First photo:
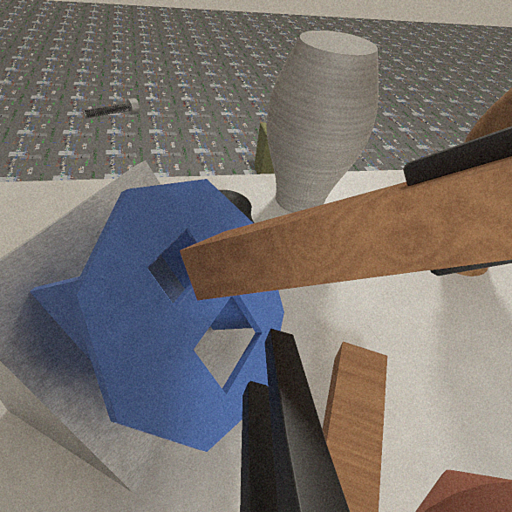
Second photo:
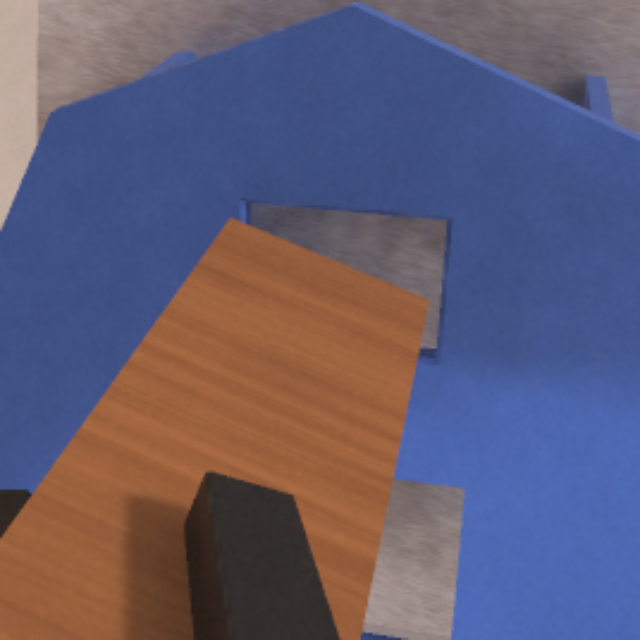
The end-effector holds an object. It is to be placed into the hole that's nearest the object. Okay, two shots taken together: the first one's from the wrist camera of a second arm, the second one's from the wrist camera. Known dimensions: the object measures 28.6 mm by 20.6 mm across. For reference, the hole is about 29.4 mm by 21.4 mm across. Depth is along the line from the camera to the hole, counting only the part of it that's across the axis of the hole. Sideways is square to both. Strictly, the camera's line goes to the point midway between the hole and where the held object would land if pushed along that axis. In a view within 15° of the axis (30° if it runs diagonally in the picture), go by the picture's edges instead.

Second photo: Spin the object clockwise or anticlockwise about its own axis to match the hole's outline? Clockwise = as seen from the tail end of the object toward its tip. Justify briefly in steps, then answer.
Across its tip, its midline runs from [204, 282] to [399, 365]
Matched to the hole, that would run from [198, 313] to [407, 335]
So it's rolled about 18° clockwise
Answer: Anticlockwise
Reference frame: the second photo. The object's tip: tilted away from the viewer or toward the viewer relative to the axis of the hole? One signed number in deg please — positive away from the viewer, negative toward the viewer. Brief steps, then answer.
Tip at [301, 323]
50 mm back along its center line: [234, 476]
If it were straight, that would be at [228, 476]
The difference has a component of 1.9 px toward the viewer
At about 8.4 px/mm, that's 1.9 / 8.4 = 0.2 mm
Its tail end leans asin(0.2 / 50) = 0° that way
Answer: 0
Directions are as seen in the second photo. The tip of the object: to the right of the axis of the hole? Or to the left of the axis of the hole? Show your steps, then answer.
Tip at [301, 323], hole at [339, 281]
Gap along the axis ≈ 20.6 mm
Pushed straight in, it lands at [322, 279]
Its miss has a component of 17.1 px to the left
Scale that way ≈ 6.79 px/mm
Offset = 17.1 / 6.79 = 2.5 mm
Answer: Left
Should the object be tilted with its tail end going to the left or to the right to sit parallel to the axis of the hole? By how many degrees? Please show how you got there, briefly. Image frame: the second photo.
Tip at [301, 323]
50 mm back along its center line: [234, 476]
If it were straight, that would be at [228, 476]
The difference has a component of 5.2 px to the right
At about 9.54 px/mm, that's 5.2 / 9.54 = 0.5 mm
Its tail end leans asin(0.5 / 50) = 1° that way, so its tip points to the left
Answer: Left, 1°
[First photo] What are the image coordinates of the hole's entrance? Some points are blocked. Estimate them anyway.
[182, 267]
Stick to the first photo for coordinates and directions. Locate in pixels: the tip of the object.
[211, 263]
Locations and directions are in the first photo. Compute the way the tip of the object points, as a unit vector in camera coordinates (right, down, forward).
[-0.76, 0.16, 0.63]
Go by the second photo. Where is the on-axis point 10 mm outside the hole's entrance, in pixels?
[330, 302]
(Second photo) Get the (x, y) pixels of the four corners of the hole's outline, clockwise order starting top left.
[245, 204], [446, 221], [435, 360], [239, 338]
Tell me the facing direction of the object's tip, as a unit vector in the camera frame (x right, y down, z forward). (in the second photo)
[0.28, -0.27, 0.92]
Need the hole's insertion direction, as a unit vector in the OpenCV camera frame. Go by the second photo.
[0.29, -0.27, 0.92]
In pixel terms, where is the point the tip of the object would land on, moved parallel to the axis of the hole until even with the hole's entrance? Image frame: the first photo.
[178, 270]
